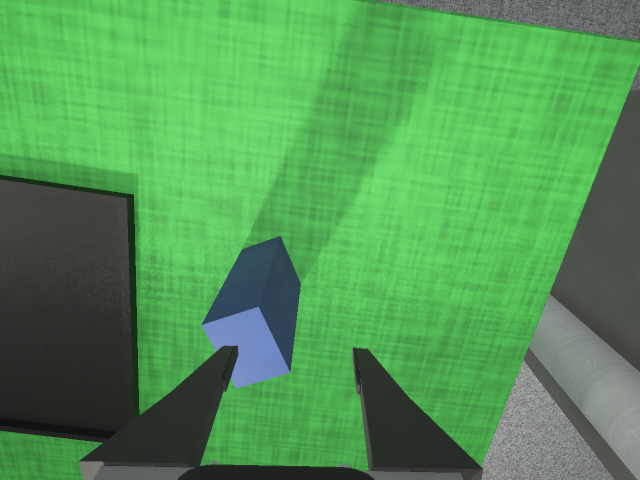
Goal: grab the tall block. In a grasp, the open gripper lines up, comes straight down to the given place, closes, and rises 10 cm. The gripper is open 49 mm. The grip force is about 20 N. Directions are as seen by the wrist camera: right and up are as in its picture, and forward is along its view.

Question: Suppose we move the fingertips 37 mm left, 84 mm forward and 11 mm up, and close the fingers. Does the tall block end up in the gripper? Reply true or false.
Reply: true

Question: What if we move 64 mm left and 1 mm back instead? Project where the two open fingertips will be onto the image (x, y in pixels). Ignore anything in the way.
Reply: [88, 350] and [203, 352]

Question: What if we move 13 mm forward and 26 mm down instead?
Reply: [244, 397] and [350, 399]

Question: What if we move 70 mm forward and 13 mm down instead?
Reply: [263, 336] and [342, 338]

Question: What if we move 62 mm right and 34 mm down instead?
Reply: [383, 428] and [497, 430]
